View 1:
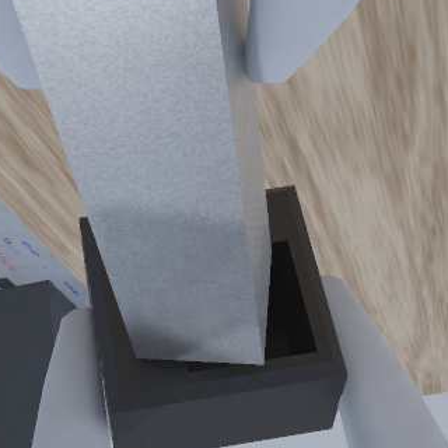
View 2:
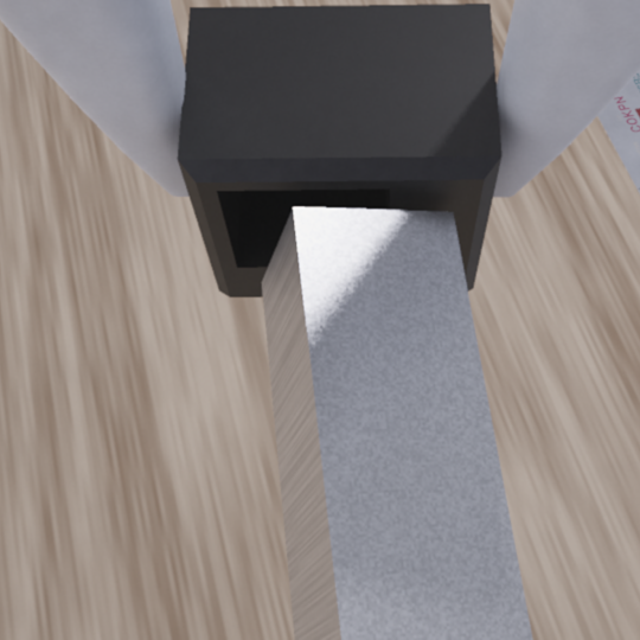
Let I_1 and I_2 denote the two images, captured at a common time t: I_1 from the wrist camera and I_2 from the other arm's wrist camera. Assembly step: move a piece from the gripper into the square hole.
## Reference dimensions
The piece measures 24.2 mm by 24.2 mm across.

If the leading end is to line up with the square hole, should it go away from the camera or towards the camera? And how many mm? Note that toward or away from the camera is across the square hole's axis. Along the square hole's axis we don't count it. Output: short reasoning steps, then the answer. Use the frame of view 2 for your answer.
View 2: leading end at [353, 249], square hole at [308, 231]
View 1: leading end at [205, 303], square hole at [239, 304]
Let g be the gap along the axis, d the offset away from view 2's camera, and s the offset to the right in view 2
s ≈ 7.0 mm
In view 2 it looks 2.6 mm out along the axis: 0.88 g + 0.47 d - 0.01 s = 2.6
In view 1 it looks -0.6 mm out along the axis: 0.46 g + 0.86 d - 0.23 s = -0.6
Solving: g = 3.4 mm, d = -0.6 mm
So: 0.6 mm away
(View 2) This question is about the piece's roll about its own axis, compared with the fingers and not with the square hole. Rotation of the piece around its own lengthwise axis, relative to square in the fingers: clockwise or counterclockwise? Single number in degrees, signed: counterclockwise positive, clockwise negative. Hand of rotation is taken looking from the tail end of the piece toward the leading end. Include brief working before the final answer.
Across its leading end, its midline runs from [276, 247] to [426, 250]
Square in the fingers, that would run from [275, 252] to [429, 245]
So it's rolled about 7° clockwise
So: -7
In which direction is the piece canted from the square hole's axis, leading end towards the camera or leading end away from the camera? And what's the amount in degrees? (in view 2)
0 degrees
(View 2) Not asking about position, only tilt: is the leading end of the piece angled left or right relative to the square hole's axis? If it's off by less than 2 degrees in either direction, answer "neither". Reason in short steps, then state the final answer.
Leading end at [353, 249]
50 mm back along its center line: [398, 578]
If it were straight, that would be at [354, 581]
The difference has a component of 44.0 px right
At about 7.46 px/mm, that's 44.0 / 7.46 = 5.9 mm
Its tail end leans asin(5.9 / 50) = 7° that way, so its leading end points left
So: left
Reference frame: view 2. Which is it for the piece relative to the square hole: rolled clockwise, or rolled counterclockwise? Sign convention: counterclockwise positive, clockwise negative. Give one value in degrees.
-16
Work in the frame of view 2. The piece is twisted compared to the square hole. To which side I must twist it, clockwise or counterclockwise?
Counterclockwise
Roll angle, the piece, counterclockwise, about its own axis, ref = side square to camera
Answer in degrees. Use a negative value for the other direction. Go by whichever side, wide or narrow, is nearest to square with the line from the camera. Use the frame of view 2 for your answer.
-19
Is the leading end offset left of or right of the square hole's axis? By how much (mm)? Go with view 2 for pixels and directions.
7.0 mm right
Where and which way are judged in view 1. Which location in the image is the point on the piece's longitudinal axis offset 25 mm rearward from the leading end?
[191, 240]
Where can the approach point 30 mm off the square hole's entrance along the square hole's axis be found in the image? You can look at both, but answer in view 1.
[247, 225]
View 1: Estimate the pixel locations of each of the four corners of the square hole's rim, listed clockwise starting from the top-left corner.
[165, 259], [287, 240], [317, 351], [188, 372]
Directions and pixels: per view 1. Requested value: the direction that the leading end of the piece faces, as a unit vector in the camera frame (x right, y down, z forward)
[0.14, 0.52, 0.84]
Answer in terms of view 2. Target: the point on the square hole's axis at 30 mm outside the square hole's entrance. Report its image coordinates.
[304, 414]
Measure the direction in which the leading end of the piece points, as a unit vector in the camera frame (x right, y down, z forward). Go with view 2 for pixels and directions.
[-0.12, -0.90, 0.42]
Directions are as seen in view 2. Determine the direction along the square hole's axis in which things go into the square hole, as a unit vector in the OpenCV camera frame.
[0.00, -0.90, 0.43]
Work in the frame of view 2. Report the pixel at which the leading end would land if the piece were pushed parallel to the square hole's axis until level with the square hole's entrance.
[353, 229]
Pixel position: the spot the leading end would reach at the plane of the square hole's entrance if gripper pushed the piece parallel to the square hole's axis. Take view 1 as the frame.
[204, 311]
